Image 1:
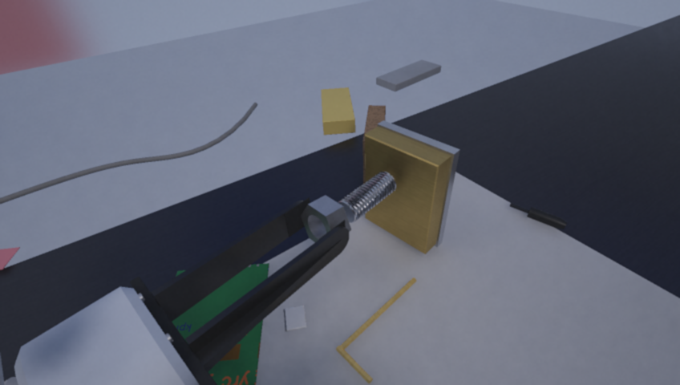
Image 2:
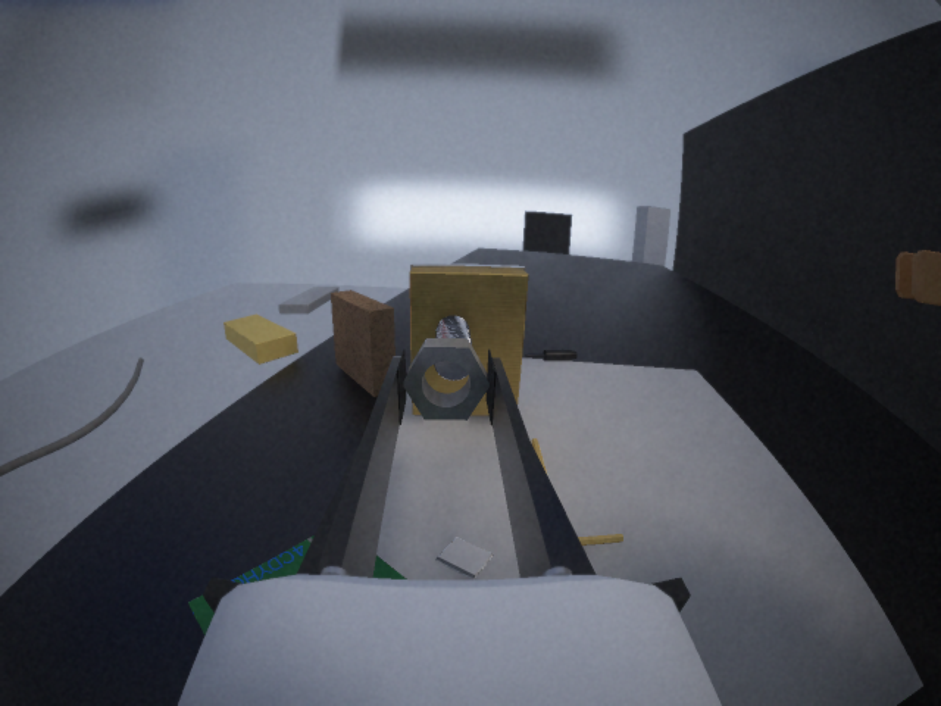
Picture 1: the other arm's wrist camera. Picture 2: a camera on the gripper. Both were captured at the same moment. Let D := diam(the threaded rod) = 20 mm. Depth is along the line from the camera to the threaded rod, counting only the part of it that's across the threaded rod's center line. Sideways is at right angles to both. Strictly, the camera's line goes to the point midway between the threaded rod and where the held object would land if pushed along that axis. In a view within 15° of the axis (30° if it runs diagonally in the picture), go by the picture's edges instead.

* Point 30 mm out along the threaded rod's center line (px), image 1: [316, 233]
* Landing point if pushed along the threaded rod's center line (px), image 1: [342, 211]
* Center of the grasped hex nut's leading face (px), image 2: [446, 372]
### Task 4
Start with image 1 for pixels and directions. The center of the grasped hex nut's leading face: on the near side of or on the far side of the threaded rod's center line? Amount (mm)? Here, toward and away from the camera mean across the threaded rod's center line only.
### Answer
Far side, 2.9 mm
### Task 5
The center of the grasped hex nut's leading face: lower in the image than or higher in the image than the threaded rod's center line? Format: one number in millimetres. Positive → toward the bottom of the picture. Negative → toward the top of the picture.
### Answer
-2.0
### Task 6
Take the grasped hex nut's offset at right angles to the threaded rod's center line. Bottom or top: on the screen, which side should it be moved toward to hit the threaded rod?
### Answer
bottom
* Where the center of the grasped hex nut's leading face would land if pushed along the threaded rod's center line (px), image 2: [446, 364]
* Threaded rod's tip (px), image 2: [453, 362]
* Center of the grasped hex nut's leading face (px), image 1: [334, 217]
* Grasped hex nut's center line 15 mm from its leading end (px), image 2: [446, 383]
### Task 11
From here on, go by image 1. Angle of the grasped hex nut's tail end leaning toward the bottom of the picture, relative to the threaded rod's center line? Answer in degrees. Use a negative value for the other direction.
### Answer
-5
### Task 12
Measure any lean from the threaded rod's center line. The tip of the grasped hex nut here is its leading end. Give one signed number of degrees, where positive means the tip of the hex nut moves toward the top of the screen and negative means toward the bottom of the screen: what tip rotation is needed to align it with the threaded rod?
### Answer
5
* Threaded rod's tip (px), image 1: [345, 212]
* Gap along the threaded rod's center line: 9.2 mm
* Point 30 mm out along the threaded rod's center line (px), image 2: [454, 390]
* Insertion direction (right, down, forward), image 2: [-0.05, -0.36, 0.93]
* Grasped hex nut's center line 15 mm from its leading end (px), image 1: [319, 226]
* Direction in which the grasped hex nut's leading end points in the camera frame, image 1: [0.71, -0.39, 0.59]
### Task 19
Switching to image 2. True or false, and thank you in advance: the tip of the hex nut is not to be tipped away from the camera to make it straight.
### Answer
True
